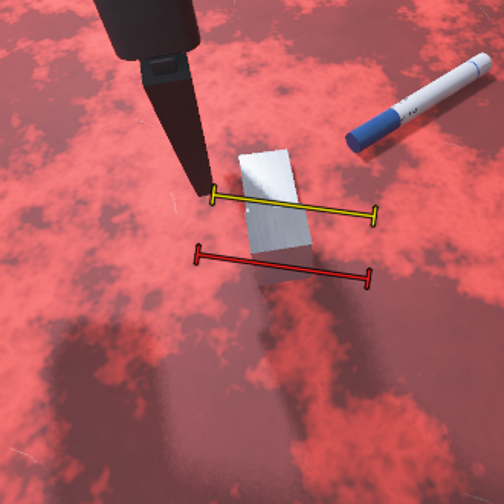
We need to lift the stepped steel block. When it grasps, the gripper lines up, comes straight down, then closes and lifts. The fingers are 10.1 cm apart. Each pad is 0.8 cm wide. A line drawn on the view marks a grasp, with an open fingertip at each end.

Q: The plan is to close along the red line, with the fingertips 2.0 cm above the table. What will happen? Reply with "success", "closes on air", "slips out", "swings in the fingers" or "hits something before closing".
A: slips out
